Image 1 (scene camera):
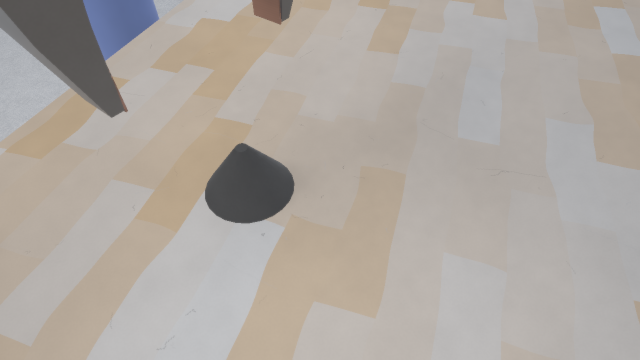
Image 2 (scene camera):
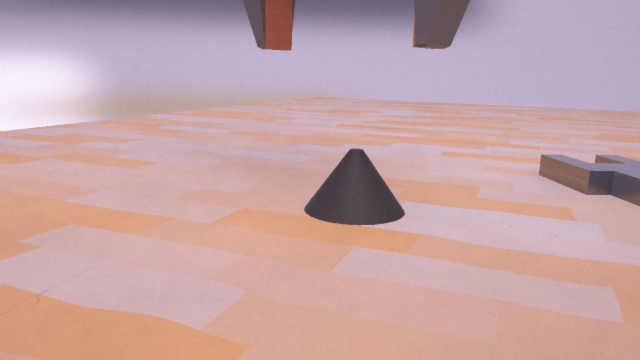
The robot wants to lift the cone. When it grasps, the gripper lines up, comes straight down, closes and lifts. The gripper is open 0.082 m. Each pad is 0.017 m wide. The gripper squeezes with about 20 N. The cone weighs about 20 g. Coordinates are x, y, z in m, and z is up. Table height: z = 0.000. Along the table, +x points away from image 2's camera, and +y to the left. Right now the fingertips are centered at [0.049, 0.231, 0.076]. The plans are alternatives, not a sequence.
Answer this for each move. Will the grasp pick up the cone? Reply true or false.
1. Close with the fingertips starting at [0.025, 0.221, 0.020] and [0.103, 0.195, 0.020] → false
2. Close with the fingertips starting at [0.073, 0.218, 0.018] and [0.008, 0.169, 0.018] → false
